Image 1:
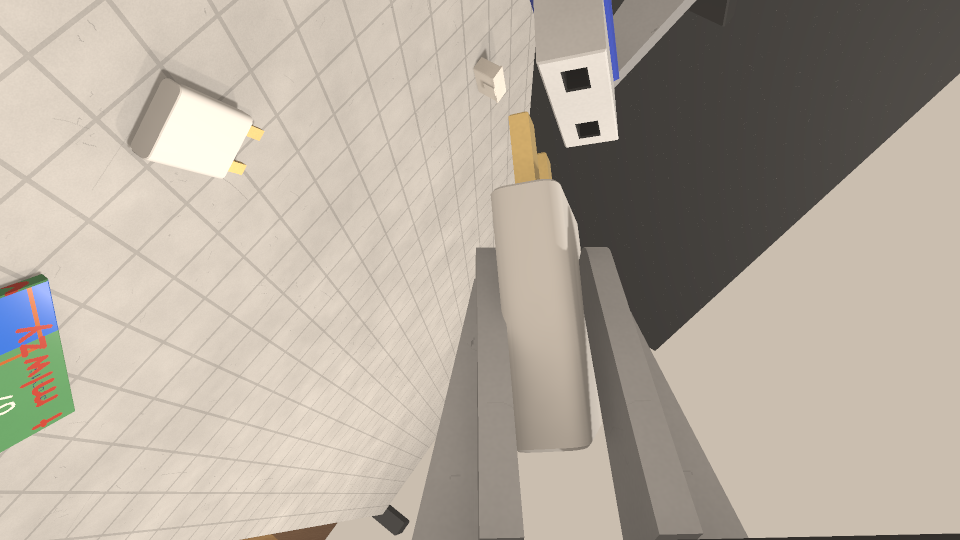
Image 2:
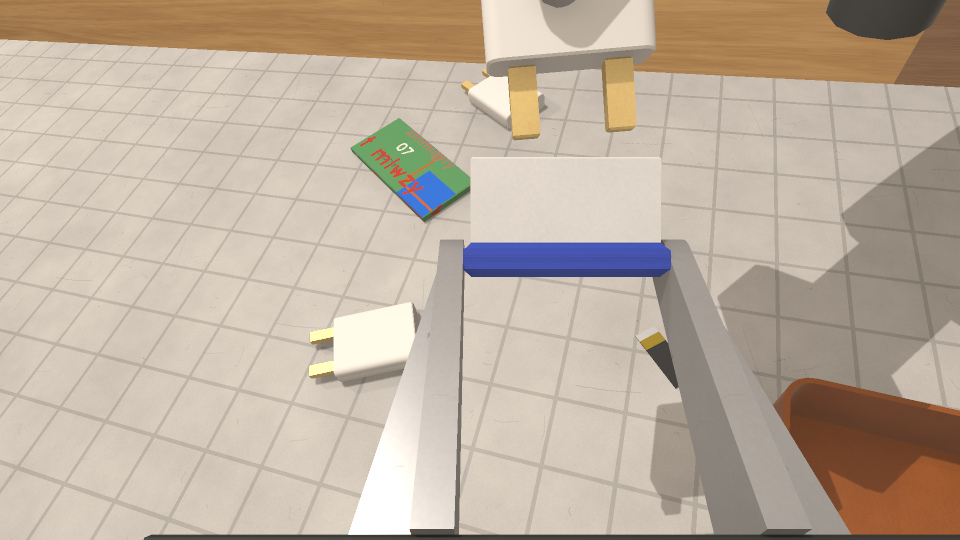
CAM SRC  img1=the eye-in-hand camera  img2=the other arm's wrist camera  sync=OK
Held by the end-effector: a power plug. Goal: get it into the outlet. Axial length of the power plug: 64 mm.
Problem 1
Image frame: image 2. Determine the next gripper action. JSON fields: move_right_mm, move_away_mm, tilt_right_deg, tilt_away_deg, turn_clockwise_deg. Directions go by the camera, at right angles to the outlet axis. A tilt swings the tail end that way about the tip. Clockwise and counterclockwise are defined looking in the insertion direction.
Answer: {"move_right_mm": -2.8, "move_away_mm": -11.9, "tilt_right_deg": 4, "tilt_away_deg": 4, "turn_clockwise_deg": -1}

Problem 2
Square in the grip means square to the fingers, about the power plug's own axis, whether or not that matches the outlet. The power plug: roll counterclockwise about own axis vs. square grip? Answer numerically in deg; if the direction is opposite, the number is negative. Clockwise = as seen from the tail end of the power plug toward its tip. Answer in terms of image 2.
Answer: 18
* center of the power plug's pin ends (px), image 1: (531, 139)
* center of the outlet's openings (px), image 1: (582, 107)
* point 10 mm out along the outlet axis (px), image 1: (585, 147)
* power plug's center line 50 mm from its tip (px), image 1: (556, 366)
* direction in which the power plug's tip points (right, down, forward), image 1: [-0.08, -0.98, 0.19]
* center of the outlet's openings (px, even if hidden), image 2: (560, 162)
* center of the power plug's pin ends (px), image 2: (573, 134)
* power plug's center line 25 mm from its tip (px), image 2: (566, 24)
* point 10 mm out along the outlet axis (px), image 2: (560, 115)
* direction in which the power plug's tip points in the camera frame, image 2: [0.08, 0.99, 0.07]
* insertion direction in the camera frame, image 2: [0.00, 1.00, 0.02]
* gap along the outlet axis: 8.6 mm
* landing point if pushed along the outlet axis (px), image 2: (573, 171)
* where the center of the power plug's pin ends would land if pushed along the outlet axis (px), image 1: (529, 105)
